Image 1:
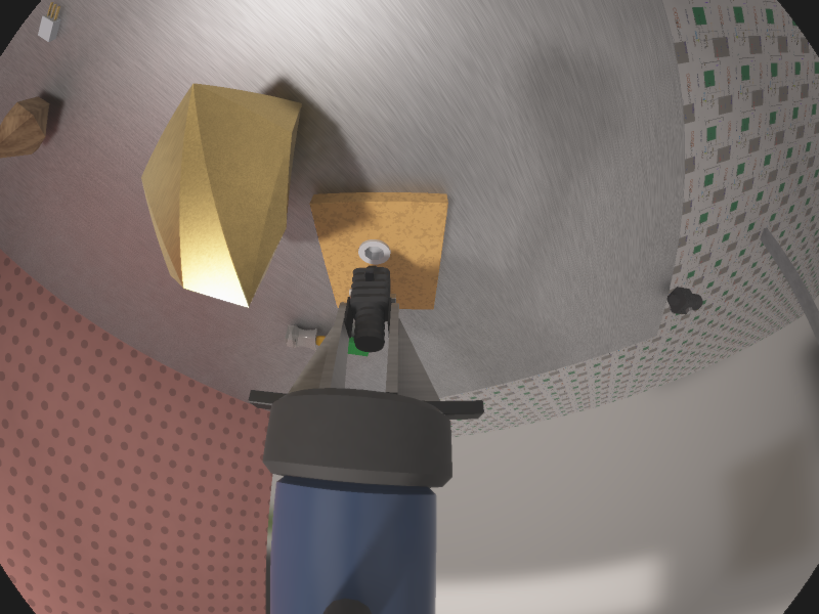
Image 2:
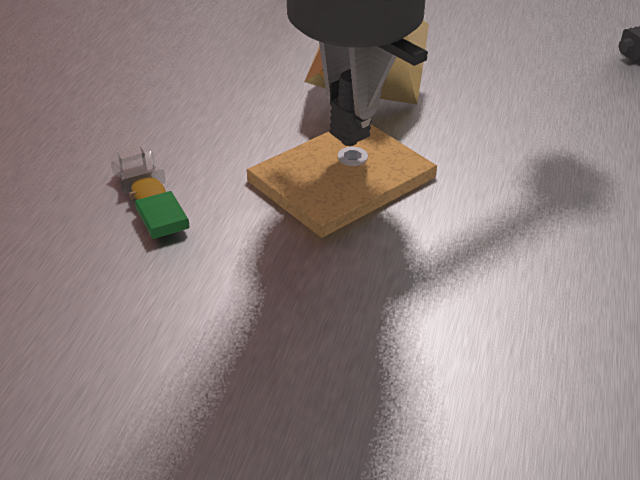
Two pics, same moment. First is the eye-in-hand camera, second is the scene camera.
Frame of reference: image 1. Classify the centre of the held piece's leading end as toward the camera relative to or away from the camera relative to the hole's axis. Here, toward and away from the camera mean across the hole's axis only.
Away
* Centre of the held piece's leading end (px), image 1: [372, 271]
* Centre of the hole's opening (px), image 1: [374, 253]
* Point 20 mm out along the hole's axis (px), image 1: [370, 279]
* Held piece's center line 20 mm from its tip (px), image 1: [371, 300]
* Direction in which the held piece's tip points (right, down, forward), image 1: [-0.04, -0.82, 0.57]
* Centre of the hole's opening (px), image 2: [352, 155]
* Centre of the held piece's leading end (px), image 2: [349, 141]
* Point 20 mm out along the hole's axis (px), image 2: [353, 127]
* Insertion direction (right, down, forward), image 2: [-0.01, 0.76, 0.65]
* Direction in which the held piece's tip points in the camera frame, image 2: [-0.04, 0.74, 0.67]
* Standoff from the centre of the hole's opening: 10.9 mm
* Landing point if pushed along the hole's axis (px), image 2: [348, 156]
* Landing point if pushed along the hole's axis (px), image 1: [374, 257]
